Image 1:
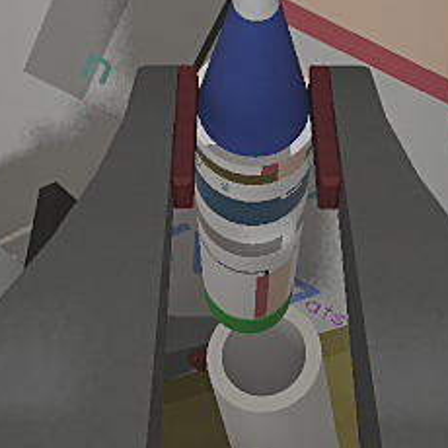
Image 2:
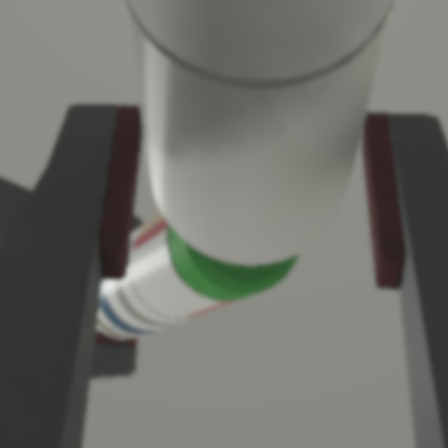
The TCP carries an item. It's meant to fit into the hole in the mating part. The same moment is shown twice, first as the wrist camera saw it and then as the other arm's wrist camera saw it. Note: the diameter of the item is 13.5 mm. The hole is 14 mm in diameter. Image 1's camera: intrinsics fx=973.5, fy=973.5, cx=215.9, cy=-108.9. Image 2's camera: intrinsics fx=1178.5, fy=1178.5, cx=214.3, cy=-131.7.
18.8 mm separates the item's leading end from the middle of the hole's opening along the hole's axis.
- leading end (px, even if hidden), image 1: (248, 288)
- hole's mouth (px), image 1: (263, 353)
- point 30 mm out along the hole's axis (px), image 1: (237, 244)
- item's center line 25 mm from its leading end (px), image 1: (249, 232)
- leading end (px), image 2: (246, 227)
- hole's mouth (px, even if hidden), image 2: (249, 163)
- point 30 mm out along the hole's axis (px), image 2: (245, 258)
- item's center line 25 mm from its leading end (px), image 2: (188, 258)
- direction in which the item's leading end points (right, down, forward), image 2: [0.27, -0.42, -0.87]
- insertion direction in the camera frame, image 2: [-0.01, -0.57, -0.82]
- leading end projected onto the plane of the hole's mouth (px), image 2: (249, 163)
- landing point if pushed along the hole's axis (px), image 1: (263, 354)

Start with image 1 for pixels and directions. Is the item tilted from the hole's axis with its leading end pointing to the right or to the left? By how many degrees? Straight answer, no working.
4° left

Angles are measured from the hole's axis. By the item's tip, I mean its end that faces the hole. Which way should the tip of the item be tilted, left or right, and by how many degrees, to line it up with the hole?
Right, 4 degrees

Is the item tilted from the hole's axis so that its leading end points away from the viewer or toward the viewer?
away
